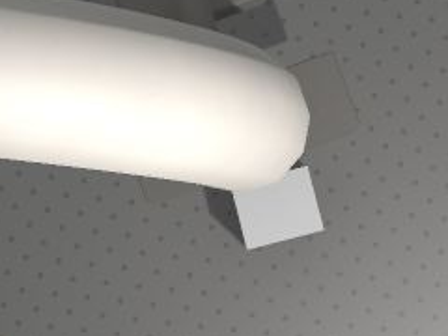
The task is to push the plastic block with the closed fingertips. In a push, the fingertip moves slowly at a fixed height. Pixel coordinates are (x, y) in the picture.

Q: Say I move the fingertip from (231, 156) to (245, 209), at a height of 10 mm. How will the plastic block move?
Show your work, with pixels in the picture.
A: In the picture, it goes mostly down.
The center of mass is at (277, 208).
The push's line passes left of the center of mass.
Pushing down, left of the center of mass, turns it counterclockwise.
Answer: It slides, and turns counterclockwise by about 15° (seen from above).
